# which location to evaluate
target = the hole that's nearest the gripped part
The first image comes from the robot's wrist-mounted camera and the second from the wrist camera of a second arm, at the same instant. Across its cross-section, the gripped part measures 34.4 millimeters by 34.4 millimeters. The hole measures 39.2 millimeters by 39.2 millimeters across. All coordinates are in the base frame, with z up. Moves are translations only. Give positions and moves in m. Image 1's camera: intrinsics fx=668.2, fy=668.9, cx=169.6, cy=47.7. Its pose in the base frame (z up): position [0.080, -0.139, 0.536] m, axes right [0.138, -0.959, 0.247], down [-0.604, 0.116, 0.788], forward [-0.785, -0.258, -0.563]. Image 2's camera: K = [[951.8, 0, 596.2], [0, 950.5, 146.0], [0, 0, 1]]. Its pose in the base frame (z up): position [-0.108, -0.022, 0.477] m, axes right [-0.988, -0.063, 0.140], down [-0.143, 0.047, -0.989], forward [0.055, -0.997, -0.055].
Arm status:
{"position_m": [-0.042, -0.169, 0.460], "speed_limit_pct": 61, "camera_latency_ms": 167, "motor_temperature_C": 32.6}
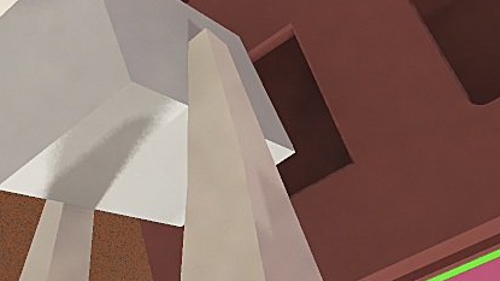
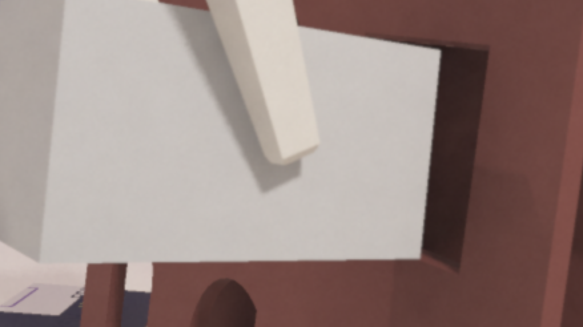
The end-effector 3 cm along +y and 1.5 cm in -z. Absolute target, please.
[-0.042, -0.139, 0.445]
